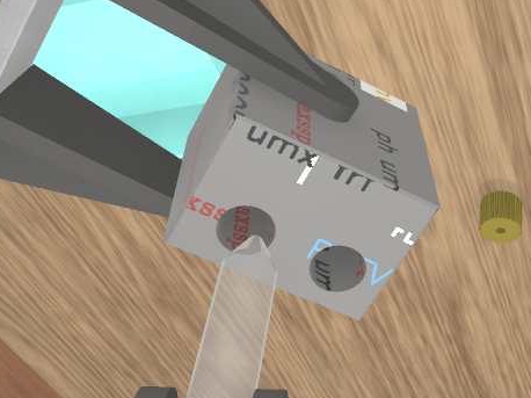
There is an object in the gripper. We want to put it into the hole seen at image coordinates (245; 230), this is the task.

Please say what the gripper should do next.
Tilt the object's rear end 4.8° to the right and 2.7° nearer to the camera, pivoting on its tip. Shift the object 2 mm to the left and 11 mm further from the camera. Then guide it straight in.
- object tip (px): (255, 240)
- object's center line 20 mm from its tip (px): (237, 322)
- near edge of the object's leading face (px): (256, 235)
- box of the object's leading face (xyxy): [249, 235, 262, 245]
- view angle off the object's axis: 38.0°
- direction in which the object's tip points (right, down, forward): [0.01, -0.53, 0.85]
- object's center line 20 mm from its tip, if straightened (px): (249, 318)
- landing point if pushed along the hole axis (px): (260, 182)
